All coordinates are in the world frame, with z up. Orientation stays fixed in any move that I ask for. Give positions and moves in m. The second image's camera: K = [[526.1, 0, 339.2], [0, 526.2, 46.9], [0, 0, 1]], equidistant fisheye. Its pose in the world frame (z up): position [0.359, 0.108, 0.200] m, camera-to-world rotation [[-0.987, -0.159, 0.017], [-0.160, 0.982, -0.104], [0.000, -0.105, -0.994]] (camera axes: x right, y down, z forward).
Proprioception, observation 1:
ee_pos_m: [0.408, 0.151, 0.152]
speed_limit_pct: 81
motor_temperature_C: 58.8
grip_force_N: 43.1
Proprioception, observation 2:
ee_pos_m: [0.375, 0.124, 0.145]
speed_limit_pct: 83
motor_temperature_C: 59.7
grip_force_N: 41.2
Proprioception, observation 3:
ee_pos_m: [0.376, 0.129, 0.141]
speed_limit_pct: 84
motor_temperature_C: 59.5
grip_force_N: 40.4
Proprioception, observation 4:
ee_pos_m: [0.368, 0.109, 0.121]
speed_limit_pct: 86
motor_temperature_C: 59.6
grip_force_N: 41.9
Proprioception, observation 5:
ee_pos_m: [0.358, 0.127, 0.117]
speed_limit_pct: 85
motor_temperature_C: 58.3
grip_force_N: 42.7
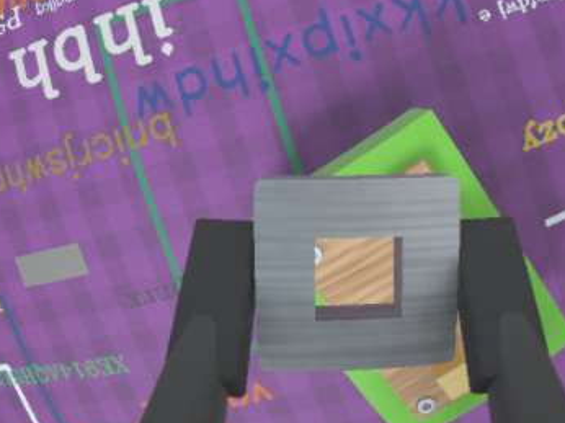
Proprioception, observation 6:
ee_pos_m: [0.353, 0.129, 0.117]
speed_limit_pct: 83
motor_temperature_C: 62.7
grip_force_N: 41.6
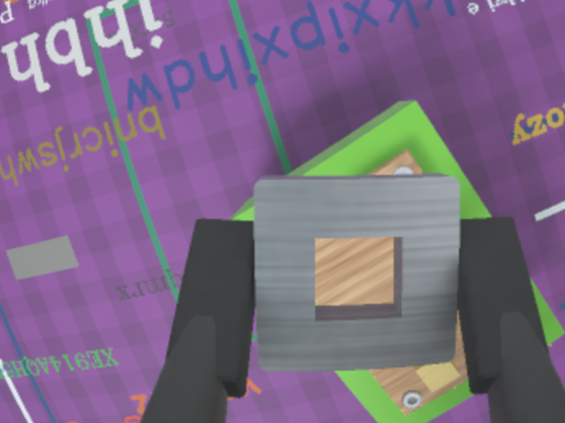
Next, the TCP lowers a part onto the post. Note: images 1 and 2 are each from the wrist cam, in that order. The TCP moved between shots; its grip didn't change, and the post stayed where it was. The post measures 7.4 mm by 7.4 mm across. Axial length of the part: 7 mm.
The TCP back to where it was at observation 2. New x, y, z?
[0.375, 0.124, 0.145]
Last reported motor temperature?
62.7 C
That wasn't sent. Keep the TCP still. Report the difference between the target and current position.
[0.000, 0.000, 0.000]
